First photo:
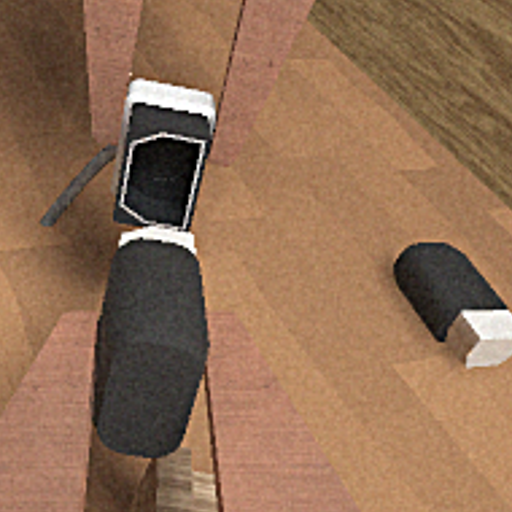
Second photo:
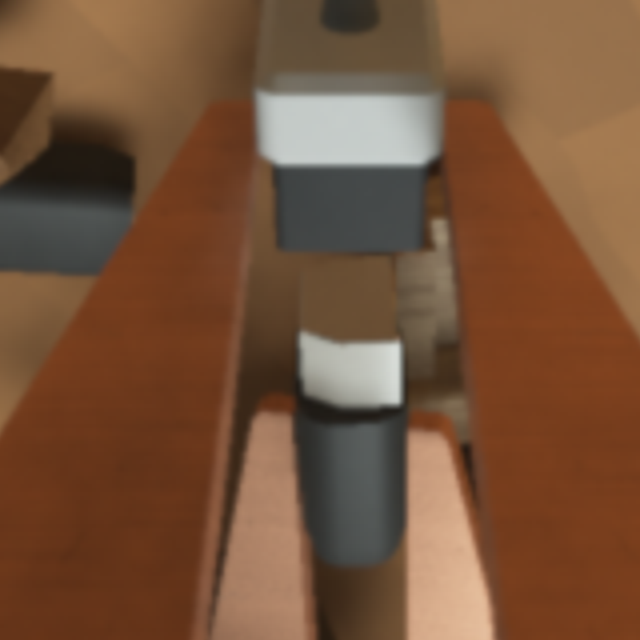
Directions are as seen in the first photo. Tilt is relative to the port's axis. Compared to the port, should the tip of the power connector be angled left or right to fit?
Right.
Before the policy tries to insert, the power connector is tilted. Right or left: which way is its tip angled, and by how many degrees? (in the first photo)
Left, 2 degrees
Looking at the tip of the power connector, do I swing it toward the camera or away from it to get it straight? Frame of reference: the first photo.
Toward
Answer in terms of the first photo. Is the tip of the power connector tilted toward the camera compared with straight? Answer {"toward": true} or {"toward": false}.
{"toward": false}
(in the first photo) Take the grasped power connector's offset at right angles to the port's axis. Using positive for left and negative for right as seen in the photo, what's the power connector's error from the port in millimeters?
+1 mm
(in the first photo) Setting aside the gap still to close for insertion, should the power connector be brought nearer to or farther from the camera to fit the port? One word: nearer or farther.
nearer
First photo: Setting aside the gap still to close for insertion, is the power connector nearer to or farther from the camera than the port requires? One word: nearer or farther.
farther
